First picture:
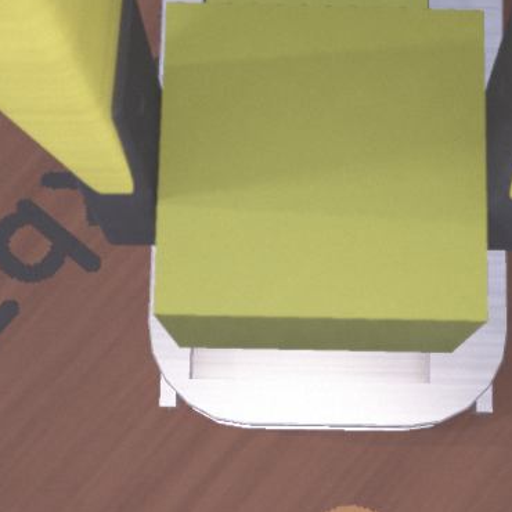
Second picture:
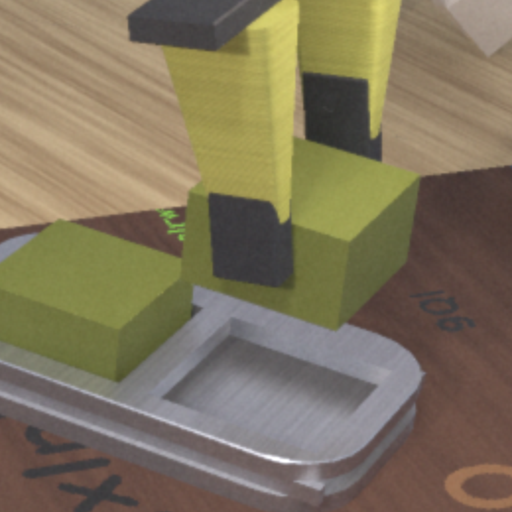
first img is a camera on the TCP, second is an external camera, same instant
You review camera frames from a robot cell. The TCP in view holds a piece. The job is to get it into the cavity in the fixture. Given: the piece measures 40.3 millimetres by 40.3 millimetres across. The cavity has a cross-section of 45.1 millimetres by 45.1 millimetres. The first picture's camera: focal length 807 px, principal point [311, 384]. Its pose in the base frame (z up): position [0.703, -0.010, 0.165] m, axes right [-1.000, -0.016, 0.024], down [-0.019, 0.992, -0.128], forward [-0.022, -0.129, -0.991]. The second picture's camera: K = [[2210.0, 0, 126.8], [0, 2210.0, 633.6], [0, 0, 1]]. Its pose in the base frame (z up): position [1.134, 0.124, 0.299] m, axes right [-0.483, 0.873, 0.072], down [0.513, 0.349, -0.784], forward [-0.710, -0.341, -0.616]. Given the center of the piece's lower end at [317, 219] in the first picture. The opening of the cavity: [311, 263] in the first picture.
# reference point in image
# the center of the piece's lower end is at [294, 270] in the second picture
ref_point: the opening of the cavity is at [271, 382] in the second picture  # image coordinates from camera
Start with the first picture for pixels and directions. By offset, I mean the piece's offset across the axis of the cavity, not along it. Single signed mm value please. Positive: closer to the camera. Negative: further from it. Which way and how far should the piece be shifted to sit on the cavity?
-2.0
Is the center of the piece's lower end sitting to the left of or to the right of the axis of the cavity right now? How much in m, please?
right, 0.0003 m
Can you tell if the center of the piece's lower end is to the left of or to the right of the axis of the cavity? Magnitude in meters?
right, 0.0003 m
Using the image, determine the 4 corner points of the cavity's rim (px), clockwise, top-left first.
[197, 147], [429, 153], [430, 383], [188, 378]
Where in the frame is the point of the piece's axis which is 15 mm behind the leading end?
[321, 181]
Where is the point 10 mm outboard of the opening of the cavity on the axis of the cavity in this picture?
[313, 248]
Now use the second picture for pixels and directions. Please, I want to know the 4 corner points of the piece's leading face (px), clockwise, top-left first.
[179, 280], [256, 214], [406, 261], [336, 331]
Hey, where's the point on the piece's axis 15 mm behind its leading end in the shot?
[302, 213]
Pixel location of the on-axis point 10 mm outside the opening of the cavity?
[276, 347]
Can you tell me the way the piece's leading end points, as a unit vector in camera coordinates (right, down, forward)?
[-0.07, 0.78, 0.62]
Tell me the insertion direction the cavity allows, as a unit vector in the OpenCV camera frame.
[-0.07, 0.78, 0.62]
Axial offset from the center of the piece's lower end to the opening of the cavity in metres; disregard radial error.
0.0315 m
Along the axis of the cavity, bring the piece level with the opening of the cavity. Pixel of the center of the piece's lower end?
[279, 384]
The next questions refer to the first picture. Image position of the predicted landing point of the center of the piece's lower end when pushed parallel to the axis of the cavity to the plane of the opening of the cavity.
[312, 274]
